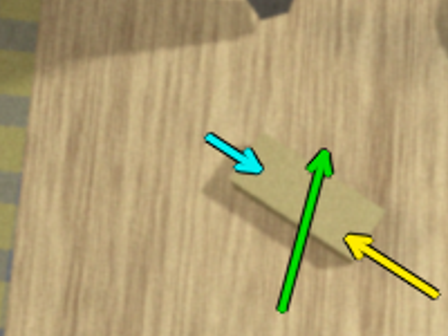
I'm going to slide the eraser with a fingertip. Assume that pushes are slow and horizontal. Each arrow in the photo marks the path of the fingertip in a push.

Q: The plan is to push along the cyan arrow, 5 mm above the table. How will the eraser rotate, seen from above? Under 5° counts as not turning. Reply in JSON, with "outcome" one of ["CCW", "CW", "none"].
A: {"outcome": "none"}
